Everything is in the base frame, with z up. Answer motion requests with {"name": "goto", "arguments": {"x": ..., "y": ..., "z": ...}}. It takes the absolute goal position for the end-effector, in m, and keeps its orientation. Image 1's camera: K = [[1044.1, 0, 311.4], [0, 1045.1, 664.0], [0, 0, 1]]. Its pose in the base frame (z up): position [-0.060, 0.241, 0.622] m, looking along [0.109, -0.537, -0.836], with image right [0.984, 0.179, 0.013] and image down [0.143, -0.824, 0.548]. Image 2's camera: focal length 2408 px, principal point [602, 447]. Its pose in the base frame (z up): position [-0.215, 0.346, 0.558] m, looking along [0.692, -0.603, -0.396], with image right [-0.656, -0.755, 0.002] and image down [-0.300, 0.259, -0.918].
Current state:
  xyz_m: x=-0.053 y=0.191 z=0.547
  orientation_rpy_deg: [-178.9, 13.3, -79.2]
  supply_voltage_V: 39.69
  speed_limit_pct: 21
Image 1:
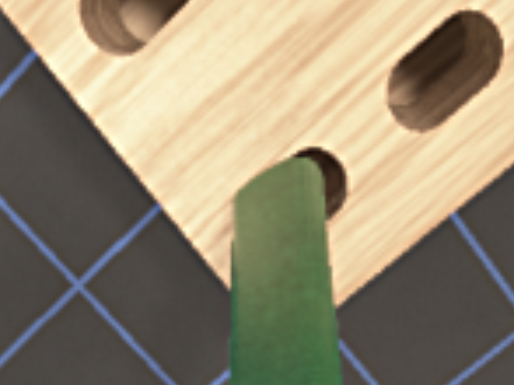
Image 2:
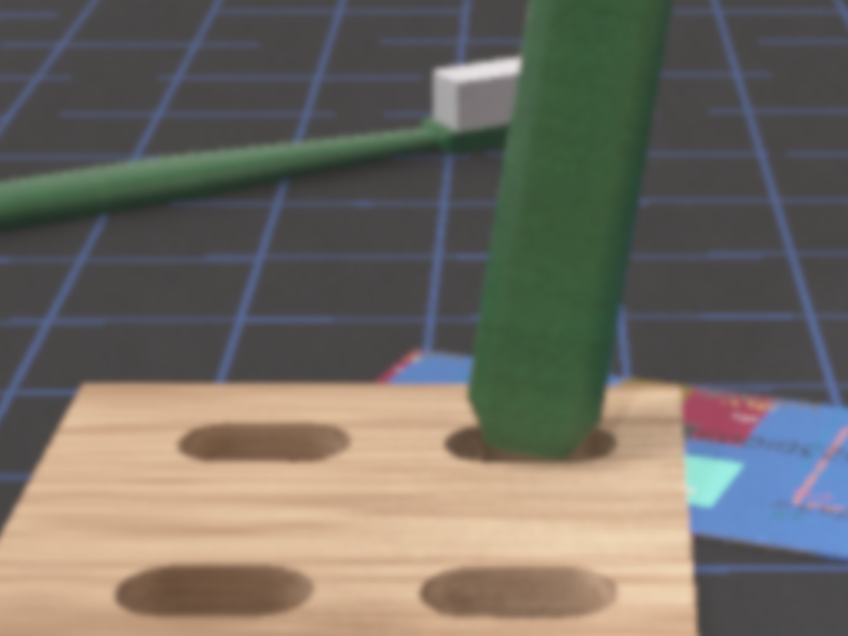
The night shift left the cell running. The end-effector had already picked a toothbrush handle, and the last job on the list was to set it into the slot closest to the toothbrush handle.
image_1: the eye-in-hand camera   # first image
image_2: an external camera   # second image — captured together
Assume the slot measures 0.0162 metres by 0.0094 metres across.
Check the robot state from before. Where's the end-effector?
x=-0.053 y=0.191 z=0.547
